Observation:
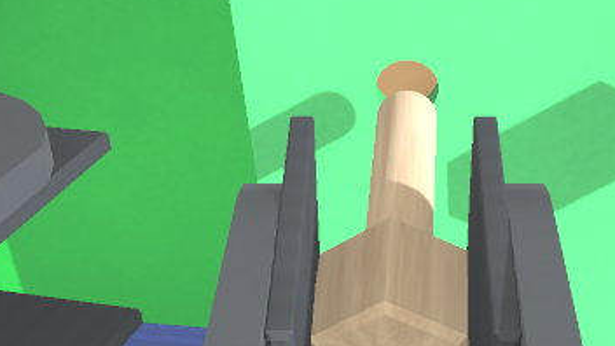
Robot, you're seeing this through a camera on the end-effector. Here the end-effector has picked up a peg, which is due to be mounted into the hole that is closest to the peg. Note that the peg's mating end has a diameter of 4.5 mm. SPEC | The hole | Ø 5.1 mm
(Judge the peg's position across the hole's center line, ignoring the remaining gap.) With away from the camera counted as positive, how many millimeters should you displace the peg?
1.4 mm
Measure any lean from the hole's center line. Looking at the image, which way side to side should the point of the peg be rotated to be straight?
Left
